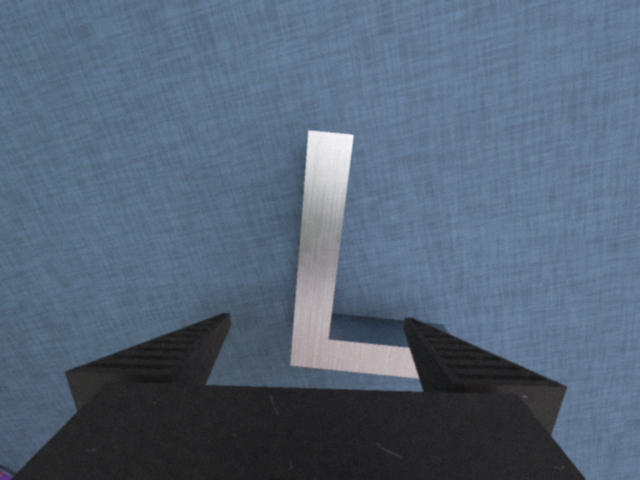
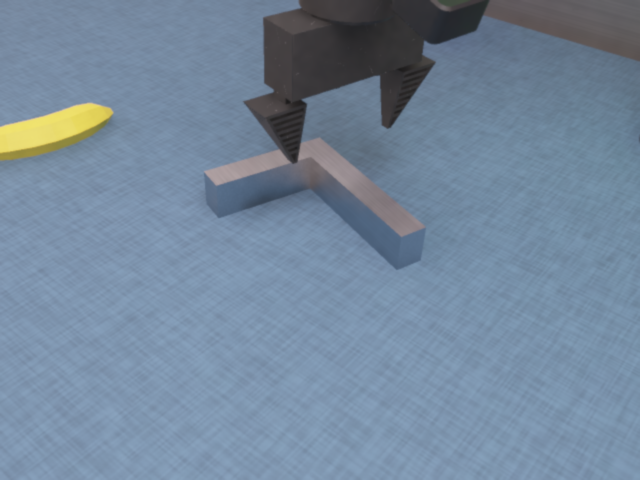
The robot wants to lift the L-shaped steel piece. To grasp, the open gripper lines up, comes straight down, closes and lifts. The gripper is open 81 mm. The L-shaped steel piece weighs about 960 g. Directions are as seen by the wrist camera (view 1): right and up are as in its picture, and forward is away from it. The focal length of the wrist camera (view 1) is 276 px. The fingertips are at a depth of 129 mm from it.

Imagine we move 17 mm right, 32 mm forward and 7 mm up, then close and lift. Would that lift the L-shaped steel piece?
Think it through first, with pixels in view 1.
Open fingertips: [276, 291] and [415, 294]
Their height above the table: 19 mm
Way in: clear.
The fingers overlap it by 10 mm from their tips.
Width at the pads: 20 mm
Once gripped, the pads press on it head-on.
Weight: about 960 g
Center of mass: [345, 291], 19 mm horizontally from the middle of where it's gripped
The pads can hold that.
Answer: Yes.

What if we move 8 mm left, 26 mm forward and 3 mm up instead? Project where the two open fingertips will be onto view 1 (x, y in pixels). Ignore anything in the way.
[231, 300] and [375, 303]

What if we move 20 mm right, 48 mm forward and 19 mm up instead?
[286, 268] and [412, 270]

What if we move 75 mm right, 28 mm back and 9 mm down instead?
[410, 366] and [637, 372]

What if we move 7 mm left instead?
[214, 319] and [388, 323]

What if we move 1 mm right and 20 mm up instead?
[232, 277] and [405, 281]

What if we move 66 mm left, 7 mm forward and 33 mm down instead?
[101, 381] and [263, 386]
